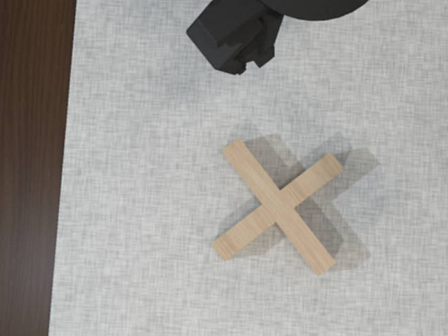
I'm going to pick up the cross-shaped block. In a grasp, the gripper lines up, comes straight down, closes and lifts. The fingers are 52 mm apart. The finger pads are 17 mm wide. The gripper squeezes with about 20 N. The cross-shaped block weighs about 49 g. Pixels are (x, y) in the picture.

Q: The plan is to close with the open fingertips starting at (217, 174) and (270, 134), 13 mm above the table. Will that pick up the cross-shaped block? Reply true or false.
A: true
